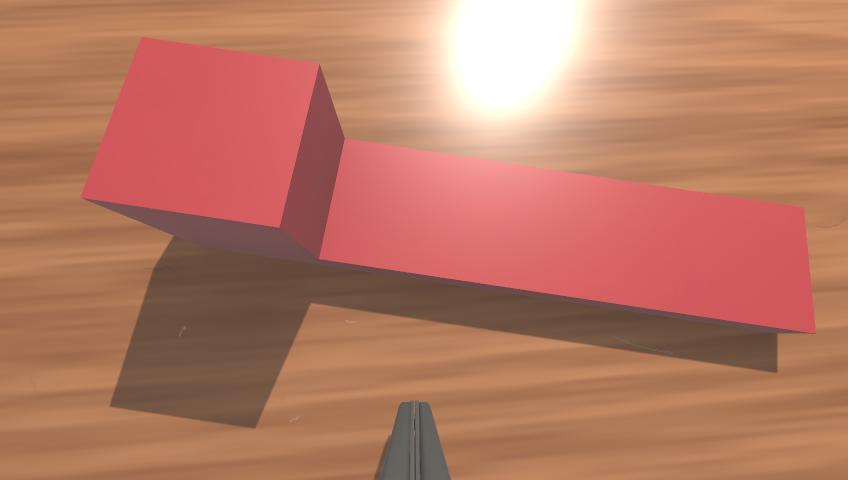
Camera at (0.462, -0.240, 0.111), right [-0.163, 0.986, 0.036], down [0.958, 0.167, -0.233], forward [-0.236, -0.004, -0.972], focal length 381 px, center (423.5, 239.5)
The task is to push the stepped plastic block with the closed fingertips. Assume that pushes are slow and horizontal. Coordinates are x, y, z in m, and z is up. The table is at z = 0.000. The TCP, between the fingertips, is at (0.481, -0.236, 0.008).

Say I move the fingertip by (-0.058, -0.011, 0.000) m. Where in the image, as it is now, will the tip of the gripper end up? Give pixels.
(409, 185)

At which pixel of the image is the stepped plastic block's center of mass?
(412, 205)

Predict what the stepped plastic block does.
It slides along with almost no turn.
